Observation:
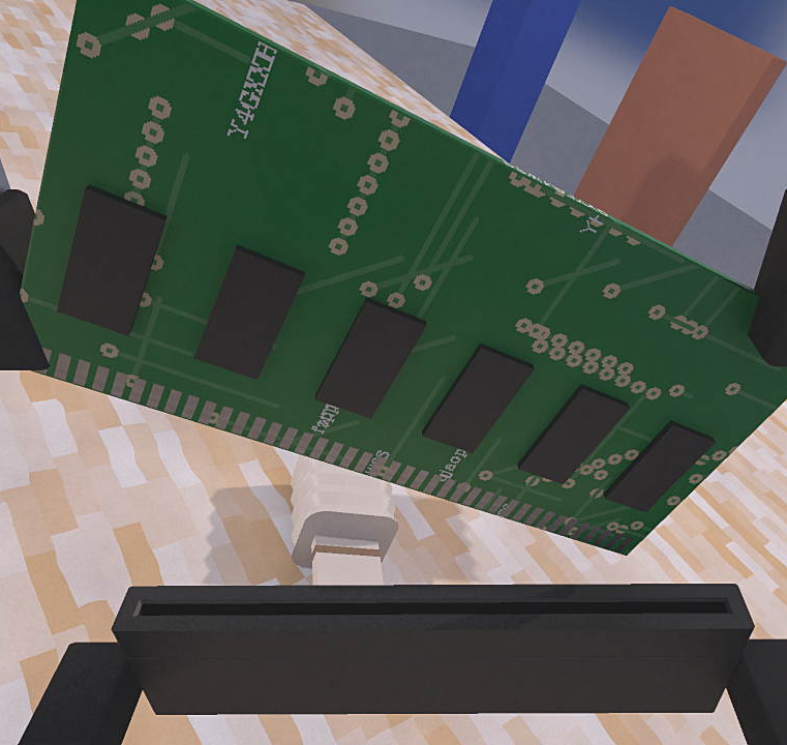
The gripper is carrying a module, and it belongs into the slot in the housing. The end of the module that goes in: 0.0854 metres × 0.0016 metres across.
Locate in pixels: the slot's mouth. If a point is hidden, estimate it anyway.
(432, 606)

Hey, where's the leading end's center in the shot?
(365, 471)

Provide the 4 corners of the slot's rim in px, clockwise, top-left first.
(153, 602), (713, 599), (717, 611), (148, 613)

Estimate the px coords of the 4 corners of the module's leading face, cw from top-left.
(32, 362), (612, 544), (615, 553), (26, 370)

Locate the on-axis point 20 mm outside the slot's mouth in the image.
(431, 514)

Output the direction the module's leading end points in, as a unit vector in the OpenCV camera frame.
[-0.47, 0.73, 0.51]

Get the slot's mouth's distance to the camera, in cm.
10.4 cm

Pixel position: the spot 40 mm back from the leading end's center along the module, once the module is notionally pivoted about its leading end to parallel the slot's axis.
(335, 173)

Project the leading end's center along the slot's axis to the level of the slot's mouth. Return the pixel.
(376, 579)

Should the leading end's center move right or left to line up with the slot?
right

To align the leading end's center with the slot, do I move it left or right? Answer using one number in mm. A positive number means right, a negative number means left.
8

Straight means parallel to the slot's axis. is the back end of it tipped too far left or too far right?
right

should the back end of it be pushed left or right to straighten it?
left

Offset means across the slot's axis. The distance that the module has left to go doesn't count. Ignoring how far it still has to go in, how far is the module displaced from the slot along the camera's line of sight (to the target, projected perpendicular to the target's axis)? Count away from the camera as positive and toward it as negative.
+5 mm

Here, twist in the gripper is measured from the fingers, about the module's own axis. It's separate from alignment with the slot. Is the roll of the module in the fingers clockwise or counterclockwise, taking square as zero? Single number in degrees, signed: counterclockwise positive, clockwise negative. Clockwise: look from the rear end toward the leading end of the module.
5

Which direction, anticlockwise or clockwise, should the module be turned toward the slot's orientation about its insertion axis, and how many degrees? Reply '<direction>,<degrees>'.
clockwise,4

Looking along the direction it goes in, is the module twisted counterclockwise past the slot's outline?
Yes.

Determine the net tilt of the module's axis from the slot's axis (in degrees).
28°
